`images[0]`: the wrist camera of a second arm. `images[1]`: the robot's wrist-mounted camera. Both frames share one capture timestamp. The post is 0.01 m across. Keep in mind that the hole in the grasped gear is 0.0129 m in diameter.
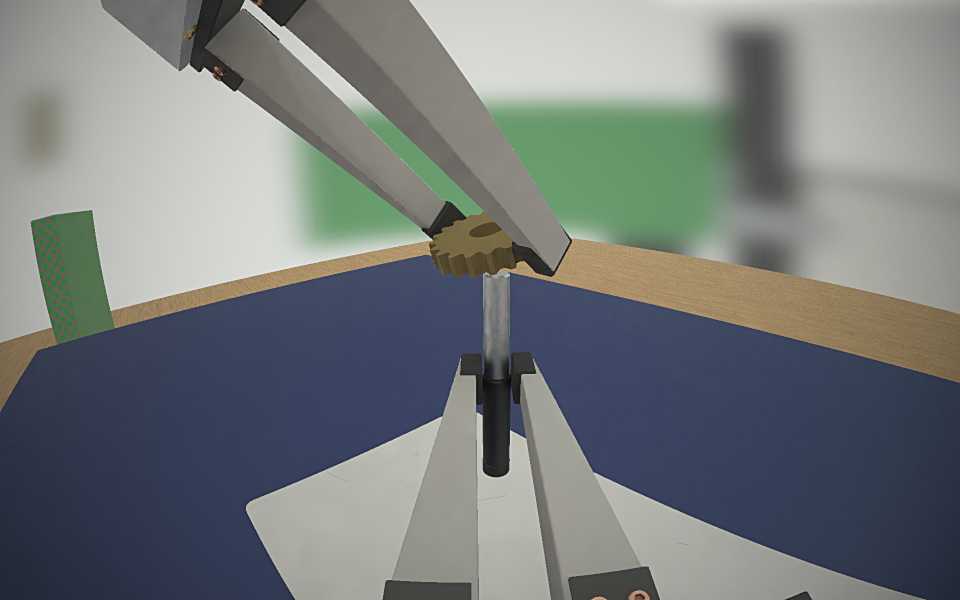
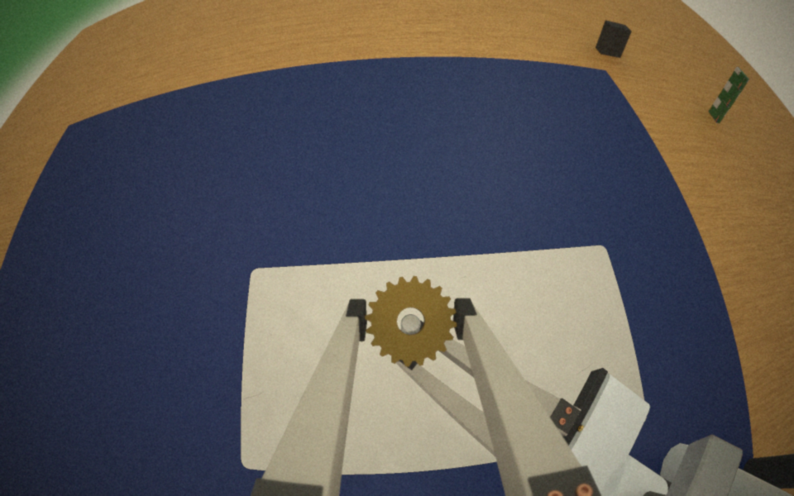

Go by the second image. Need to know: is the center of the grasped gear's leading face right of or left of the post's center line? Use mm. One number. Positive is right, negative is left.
-0.2

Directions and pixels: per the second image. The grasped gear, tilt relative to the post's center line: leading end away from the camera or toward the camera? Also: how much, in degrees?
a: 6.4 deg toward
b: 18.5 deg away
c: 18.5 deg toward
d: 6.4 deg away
b

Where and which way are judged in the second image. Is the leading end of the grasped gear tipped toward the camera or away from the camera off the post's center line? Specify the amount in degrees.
Away, 18.5 deg

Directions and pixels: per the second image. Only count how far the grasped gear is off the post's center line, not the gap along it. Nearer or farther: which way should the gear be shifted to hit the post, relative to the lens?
Farther

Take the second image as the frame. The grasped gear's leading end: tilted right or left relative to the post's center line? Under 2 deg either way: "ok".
Left

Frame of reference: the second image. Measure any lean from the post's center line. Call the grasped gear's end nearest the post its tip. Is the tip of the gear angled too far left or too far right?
Too far left
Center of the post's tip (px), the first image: (496, 273)
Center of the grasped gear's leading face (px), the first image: (491, 248)
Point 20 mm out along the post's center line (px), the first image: (496, 218)
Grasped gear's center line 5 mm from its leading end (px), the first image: (488, 235)
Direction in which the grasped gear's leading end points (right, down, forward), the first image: [0.25, 0.84, 0.48]
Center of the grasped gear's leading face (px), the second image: (410, 321)
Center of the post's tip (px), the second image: (410, 323)
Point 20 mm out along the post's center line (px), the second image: (412, 310)
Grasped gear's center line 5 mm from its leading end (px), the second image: (410, 321)
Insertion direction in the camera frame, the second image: [0.01, 0.49, 0.87]
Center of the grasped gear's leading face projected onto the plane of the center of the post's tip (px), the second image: (409, 326)
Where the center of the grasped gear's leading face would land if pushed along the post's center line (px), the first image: (492, 273)

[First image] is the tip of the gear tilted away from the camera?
yes

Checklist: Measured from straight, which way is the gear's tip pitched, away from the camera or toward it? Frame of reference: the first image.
The tip is pitched 13.2° away from the camera.

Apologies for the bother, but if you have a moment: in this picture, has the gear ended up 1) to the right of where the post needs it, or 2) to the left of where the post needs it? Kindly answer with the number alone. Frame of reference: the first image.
2

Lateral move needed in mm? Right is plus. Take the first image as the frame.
1.6 mm
